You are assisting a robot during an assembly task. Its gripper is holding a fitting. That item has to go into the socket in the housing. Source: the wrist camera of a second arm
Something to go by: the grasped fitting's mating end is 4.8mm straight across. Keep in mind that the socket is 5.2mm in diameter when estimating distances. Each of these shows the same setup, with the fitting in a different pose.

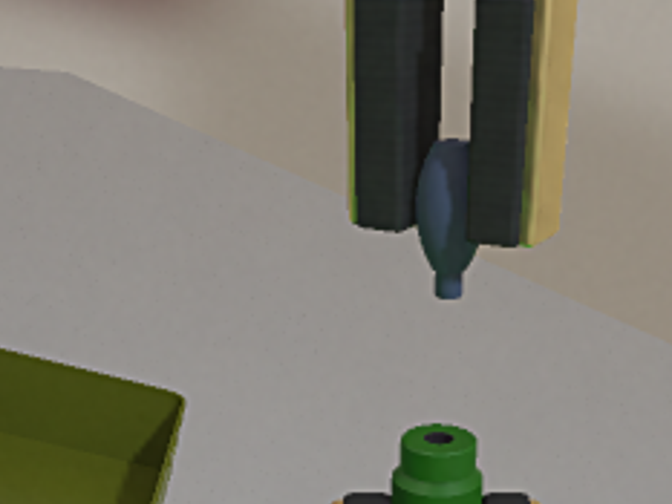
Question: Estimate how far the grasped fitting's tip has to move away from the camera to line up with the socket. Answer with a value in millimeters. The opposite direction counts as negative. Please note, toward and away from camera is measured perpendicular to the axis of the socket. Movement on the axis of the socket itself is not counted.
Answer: -1.6

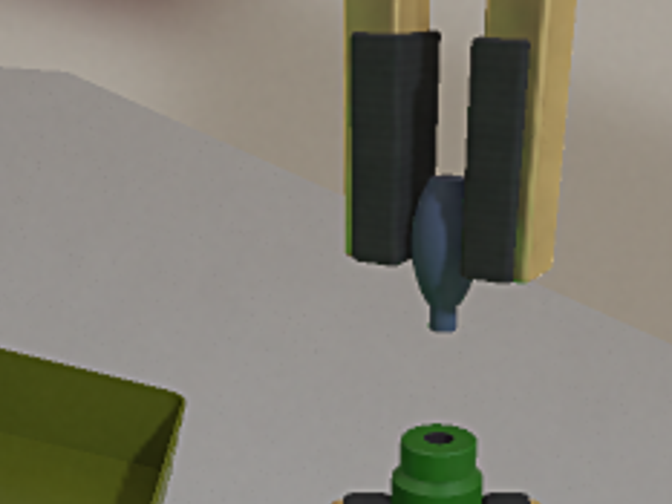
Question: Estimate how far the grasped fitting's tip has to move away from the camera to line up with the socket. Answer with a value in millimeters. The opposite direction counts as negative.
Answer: 0.0

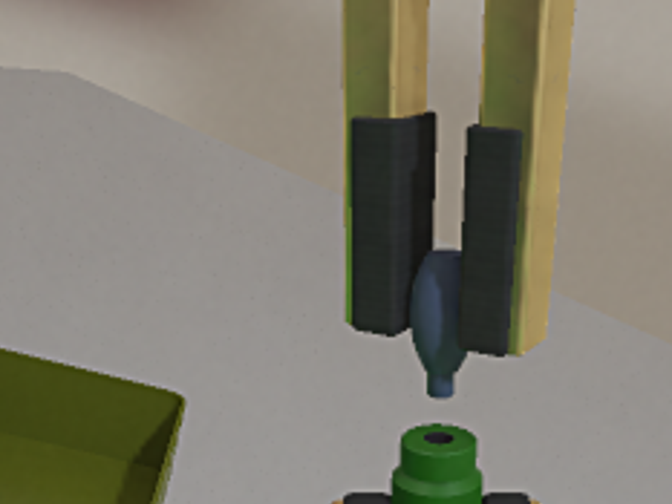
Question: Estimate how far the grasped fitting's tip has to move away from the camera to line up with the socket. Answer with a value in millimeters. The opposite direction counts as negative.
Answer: 0.0

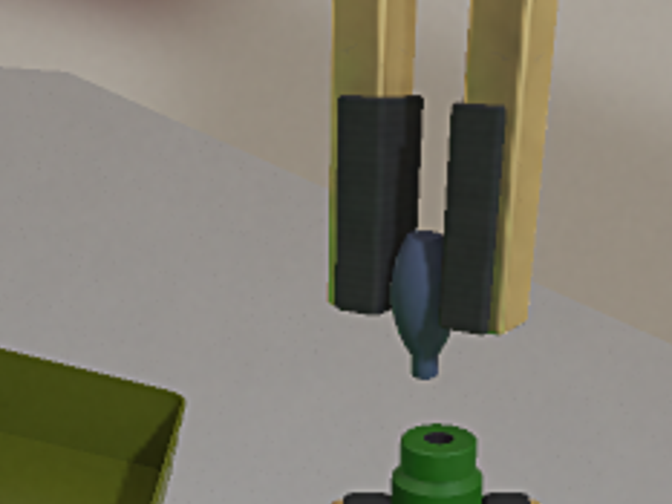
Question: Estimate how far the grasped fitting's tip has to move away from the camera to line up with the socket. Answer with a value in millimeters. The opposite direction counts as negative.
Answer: -3.0

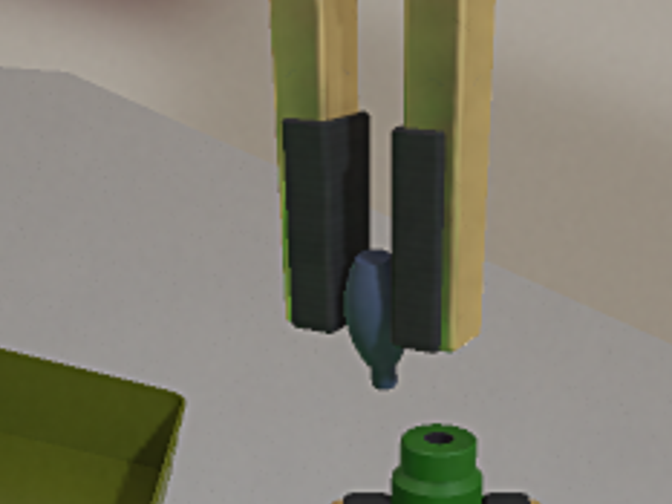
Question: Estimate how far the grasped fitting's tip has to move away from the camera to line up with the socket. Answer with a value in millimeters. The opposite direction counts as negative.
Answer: -5.7

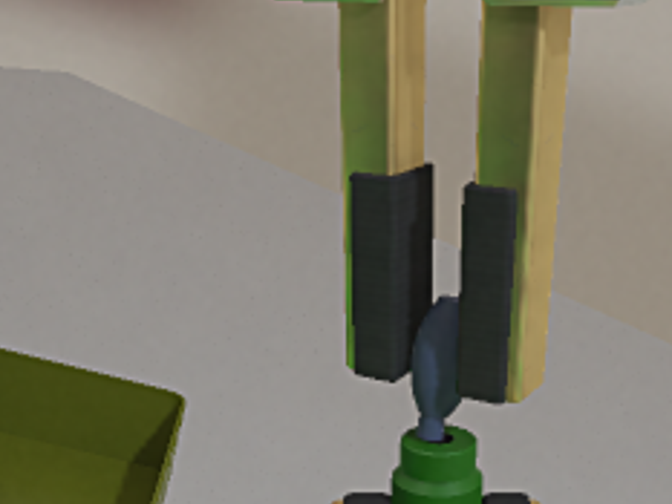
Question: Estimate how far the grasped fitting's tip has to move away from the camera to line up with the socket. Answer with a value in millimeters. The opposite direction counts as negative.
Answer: 1.0

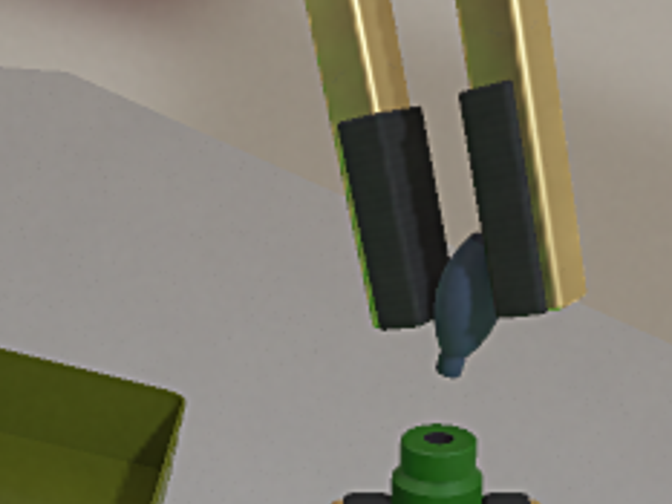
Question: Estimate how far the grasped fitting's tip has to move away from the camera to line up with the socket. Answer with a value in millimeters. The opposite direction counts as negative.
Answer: -2.7

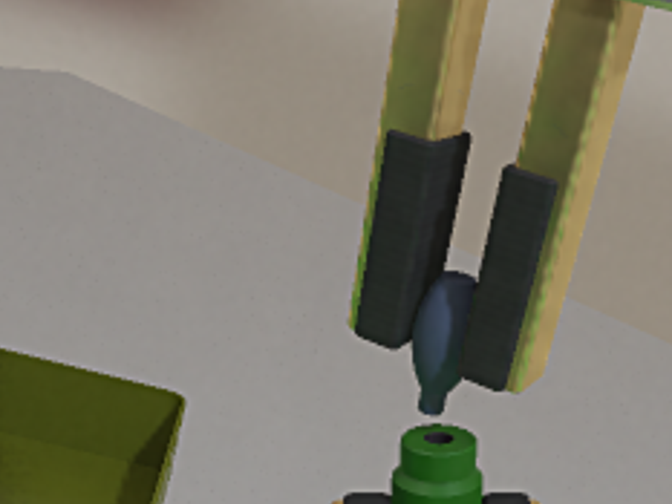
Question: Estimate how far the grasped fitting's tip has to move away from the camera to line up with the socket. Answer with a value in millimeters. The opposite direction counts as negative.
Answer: -0.4
